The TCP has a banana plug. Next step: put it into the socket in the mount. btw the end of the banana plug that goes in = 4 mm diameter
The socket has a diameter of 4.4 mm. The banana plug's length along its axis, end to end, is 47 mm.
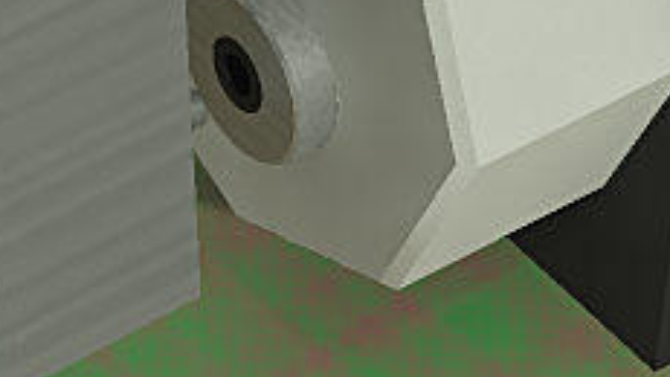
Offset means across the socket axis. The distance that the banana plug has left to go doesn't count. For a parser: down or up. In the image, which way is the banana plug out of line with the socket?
down

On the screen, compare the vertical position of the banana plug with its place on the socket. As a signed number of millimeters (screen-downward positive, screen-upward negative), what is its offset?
+0.8 mm

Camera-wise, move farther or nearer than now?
Nearer

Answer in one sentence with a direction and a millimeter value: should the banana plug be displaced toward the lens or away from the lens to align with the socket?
It should be displaced 3.4 mm toward the lens.

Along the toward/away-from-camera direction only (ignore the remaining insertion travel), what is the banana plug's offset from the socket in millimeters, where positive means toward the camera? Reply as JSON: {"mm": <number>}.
{"mm": -3.4}
